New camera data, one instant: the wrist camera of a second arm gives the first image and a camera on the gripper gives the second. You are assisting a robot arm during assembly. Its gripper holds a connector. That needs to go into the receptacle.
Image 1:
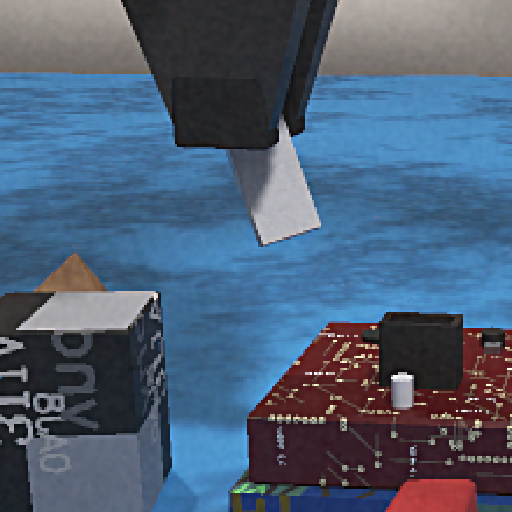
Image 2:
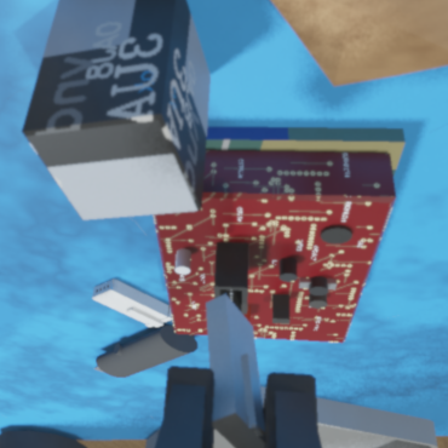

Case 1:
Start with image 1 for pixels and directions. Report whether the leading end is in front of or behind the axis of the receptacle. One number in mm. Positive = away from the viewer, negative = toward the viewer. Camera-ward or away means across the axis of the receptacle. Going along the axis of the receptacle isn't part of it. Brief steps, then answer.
Image 1: leading end at x=290, y=237, receptacle at x=421, y=318
Image 2: leading end at x=229, y=313, receptacle at x=231, y=300
Let g be the gap along the axis, d the offset away from image 1's camera, and s the offset to the right in image 1
s ≈ -23.3 mm
In image 1 it looks 15.1 mm out along the axis: 0.96 g + 0.29 d + 0.02 s = 15.1
In image 2 it looks -0.2 mm across the axis (right is positive): 0.97 d + 0.25 s = -0.2
Solving: g = 14.5 mm, d = 5.8 mm
Answer: 5.8

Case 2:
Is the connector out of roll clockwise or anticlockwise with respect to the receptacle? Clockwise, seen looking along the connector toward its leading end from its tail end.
anticlockwise

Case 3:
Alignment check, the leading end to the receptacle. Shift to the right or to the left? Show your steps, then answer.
Leading end at x=290, y=237, receptacle at x=421, y=318
Gap along the axis ≈ 14.4 mm
Pushed straight in, it lands at x=293, y=313
Its miss has a component of 128.0 px to the left
Scale that way ≈ 5.5 px/mm
Offset = 128.0 / 5.5 = 23.3 mm
Answer: right

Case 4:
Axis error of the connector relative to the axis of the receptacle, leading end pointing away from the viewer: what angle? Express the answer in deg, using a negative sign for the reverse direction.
-11

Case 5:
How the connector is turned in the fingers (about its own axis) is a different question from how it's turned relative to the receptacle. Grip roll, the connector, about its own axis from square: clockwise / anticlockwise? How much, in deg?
anticlockwise, 31°
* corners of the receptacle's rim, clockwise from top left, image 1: x=393, y=313, x=455, y=316, x=451, y=324, x=387, y=321
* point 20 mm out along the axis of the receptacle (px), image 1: x=420, y=212
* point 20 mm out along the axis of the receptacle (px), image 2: x=228, y=381
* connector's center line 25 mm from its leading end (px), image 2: x=239, y=421
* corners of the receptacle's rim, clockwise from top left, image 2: x=219, y=289, x=242, y=290, x=241, y=311, x=220, y=310
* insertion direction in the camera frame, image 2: [0.10, -0.81, 0.57]
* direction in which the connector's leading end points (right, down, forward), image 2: [0.03, -0.57, 0.82]
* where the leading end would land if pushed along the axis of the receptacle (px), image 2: x=231, y=251
